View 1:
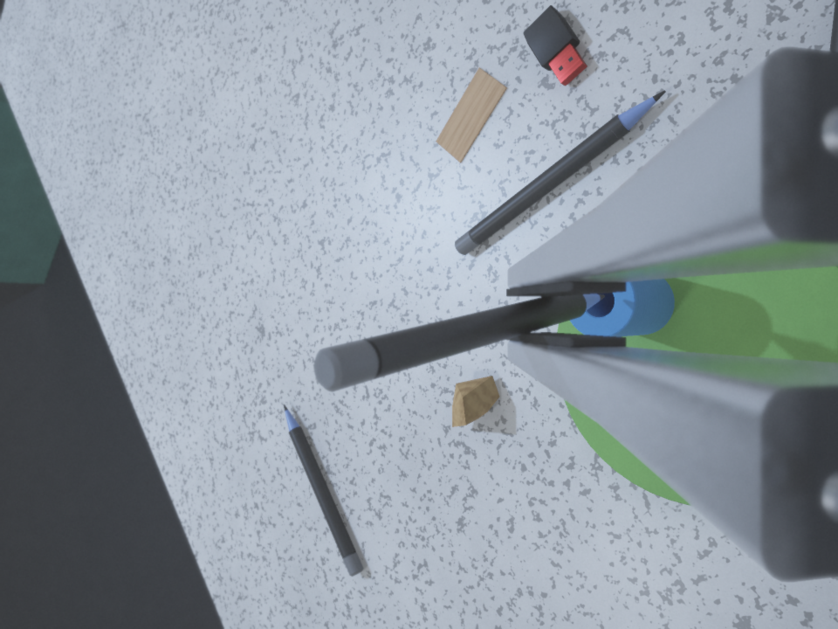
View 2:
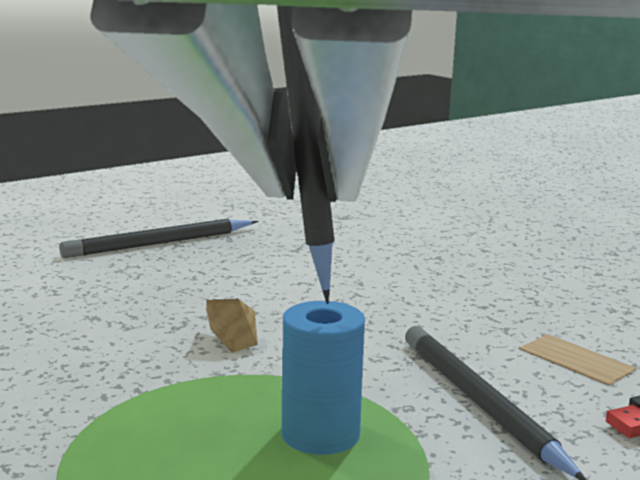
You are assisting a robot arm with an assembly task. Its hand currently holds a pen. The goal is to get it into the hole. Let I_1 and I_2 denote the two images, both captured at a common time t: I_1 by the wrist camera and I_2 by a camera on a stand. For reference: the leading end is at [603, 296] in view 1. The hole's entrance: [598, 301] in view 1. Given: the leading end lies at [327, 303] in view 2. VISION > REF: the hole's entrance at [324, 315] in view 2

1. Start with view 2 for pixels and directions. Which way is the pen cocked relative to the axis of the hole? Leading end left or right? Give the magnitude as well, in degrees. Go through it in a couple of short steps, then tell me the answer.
Leading end at [327, 303]
50 mm back along its center line: [307, 134]
If it were straight, that would be at [332, 136]
The difference has a component of 25.4 px left
At about 3.59 px/mm, that's 25.4 / 3.59 = 7.1 mm
Its tail end leans asin(7.1 / 50) = 8° that way, so its leading end points right
Answer: Right, 8 deg
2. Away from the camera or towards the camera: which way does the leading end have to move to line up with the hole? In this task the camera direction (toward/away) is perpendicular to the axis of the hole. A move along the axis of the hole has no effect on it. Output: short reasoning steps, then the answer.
View 2: leading end at [327, 303], hole at [324, 315]
View 1: leading end at [603, 296], hole at [598, 301]
Let g be the gap along the axis, d the offset away from view 2's camera, and s the offset to the right in view 2
s ≈ 1.0 mm
In view 2 it looks 3.5 mm out along the axis: 0.92 g + 0.4 d = 3.5
In view 1 it looks -1.5 mm out along the axis: 0.4 g + 0.91 d + 0.14 s = -1.5
Solving: g = 5.7 mm, d = -4.3 mm
Answer: Away
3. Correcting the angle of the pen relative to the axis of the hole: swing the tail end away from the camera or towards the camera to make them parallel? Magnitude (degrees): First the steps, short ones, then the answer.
If it were straight, the pen would be seen about 67° from end-on
It's seen about 73° from end-on
Its tail end leans 73 - 67 = 6° away from the camera, so its leading end points towards the camera
Answer: Towards, 6 deg
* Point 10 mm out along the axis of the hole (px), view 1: [585, 300]
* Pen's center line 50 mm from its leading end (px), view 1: [512, 320]
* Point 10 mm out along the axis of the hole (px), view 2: [324, 284]
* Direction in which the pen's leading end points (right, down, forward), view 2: [0.12, 0.97, 0.22]
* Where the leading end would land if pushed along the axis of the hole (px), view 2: [327, 321]
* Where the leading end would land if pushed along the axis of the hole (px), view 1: [610, 296]
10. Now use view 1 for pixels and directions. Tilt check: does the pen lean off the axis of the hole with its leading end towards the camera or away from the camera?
Towards
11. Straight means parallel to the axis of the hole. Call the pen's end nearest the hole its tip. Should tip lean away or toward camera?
away
